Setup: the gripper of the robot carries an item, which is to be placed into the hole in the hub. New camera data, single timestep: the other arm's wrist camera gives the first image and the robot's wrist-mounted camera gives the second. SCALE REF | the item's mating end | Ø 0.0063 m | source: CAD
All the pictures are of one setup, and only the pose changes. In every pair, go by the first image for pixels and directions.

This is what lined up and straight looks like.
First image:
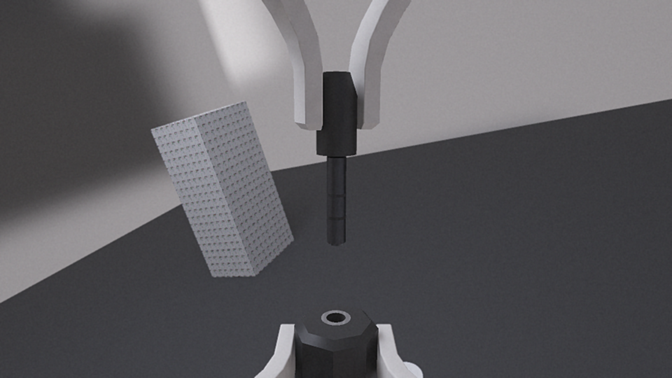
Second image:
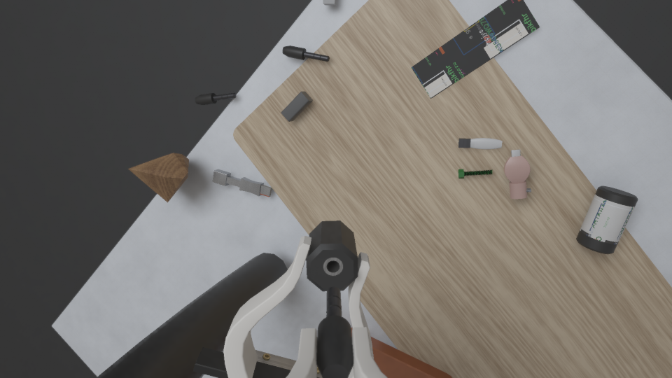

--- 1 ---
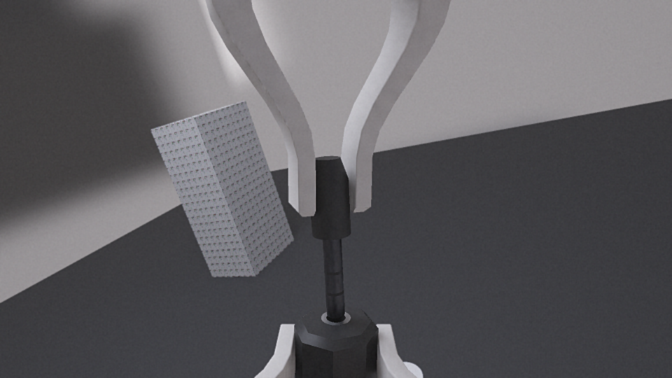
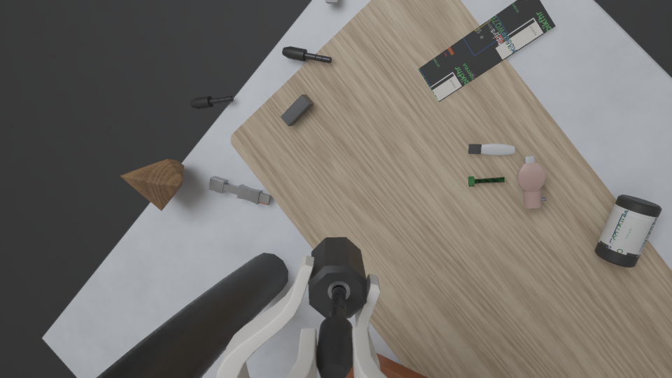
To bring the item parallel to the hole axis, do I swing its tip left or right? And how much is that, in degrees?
left, 3°
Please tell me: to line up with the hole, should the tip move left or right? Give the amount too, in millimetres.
0.0 mm
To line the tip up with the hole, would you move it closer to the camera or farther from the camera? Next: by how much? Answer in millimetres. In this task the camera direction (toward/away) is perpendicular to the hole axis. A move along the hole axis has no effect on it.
farther, 0.1 mm
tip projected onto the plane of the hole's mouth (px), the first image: (336,317)
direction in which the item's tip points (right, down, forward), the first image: [0.05, 0.97, 0.22]

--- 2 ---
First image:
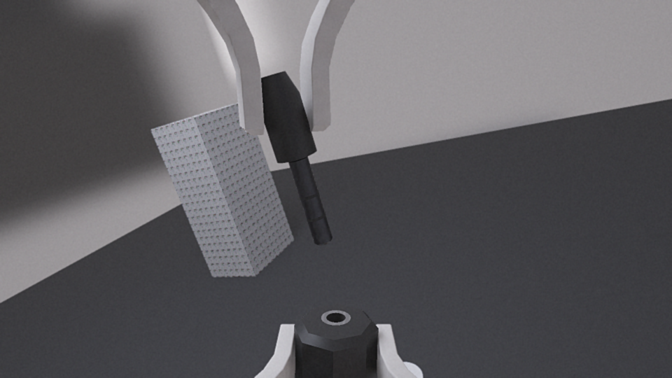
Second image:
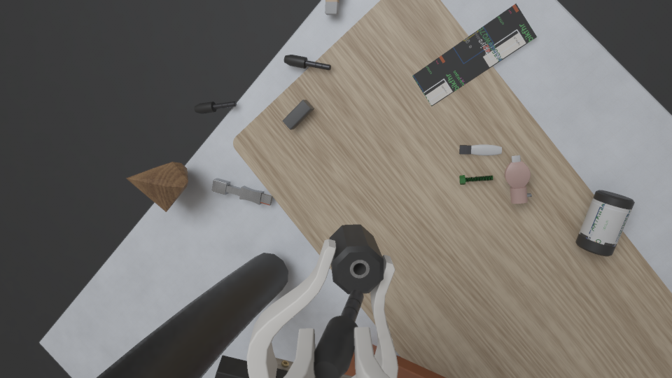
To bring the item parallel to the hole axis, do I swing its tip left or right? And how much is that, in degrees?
left, 16°
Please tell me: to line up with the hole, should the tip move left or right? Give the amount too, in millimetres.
right, 4.0 mm
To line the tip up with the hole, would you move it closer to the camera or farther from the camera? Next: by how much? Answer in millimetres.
farther, 1.6 mm
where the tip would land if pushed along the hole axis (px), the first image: (324,320)
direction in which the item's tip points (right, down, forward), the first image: [0.27, 0.92, 0.28]
